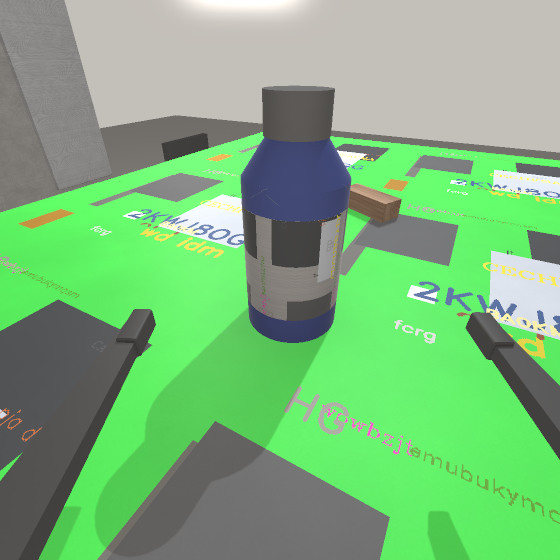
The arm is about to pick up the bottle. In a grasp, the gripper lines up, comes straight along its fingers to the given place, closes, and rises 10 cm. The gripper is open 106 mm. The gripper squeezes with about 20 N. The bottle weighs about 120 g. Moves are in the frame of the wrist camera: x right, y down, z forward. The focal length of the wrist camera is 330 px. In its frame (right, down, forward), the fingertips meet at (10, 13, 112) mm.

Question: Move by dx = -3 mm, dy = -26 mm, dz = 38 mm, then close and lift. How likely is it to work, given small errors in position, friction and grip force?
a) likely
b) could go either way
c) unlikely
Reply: c
